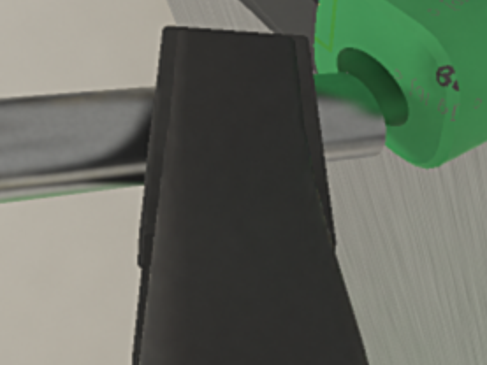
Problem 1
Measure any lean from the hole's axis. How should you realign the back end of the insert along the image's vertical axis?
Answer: Tilt it down
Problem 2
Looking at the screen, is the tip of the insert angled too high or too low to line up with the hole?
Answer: Too low
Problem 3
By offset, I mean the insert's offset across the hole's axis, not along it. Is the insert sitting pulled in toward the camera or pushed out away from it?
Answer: Pulled in toward the camera, 1.7 mm.
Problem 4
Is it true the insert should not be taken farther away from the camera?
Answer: No
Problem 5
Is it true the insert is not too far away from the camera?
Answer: Yes
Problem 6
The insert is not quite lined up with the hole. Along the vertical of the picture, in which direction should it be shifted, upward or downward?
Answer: Upward
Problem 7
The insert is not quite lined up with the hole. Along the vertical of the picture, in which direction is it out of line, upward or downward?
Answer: Downward
